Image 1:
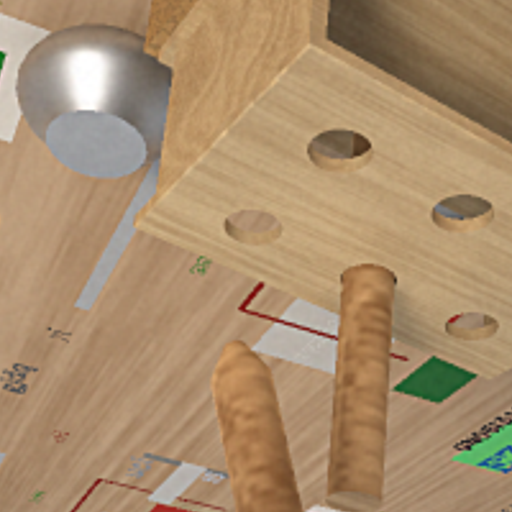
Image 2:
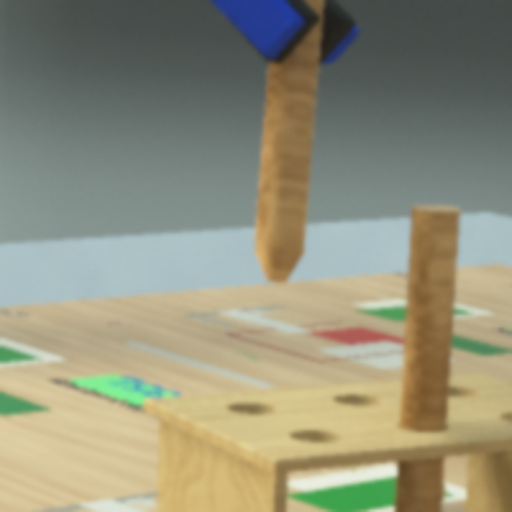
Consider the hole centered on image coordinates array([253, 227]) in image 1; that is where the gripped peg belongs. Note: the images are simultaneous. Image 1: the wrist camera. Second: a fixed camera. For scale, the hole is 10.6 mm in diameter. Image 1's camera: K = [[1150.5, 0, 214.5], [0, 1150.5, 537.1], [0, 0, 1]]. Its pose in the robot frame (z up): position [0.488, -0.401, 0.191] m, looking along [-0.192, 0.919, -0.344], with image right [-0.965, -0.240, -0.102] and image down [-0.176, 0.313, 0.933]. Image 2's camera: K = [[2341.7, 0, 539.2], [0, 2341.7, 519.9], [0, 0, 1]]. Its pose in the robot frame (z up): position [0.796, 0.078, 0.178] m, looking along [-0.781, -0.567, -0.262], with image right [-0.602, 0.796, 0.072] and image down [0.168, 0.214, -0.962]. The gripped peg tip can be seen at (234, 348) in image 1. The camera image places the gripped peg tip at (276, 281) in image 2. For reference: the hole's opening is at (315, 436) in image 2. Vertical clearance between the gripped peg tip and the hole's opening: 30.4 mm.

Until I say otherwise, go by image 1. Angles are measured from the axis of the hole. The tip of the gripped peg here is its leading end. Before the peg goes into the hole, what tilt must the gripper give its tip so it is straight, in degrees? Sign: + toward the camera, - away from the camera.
+6.8°

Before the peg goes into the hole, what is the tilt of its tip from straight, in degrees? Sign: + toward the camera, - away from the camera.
-6.8°
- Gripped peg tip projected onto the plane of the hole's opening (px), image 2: (270, 429)
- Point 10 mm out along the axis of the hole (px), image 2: (317, 388)
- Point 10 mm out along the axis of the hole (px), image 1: (248, 275)

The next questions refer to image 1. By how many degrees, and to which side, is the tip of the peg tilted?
15.0° to the left

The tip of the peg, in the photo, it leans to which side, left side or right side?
left

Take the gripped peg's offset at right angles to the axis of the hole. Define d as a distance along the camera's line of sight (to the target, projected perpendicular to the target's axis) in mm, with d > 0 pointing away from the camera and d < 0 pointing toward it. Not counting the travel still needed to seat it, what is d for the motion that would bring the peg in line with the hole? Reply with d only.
10.0

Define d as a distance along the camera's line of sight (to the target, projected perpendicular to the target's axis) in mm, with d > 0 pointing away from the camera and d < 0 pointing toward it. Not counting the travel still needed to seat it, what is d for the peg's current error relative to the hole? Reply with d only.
-10.0

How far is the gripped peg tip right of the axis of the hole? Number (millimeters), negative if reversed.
-0.9
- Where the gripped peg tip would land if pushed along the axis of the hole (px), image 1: (251, 192)
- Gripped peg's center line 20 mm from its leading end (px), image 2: (284, 181)
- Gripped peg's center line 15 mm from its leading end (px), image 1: (251, 425)

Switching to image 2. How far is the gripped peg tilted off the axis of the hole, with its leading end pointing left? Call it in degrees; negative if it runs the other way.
1.9

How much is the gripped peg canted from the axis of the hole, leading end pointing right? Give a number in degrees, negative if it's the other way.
-1.9
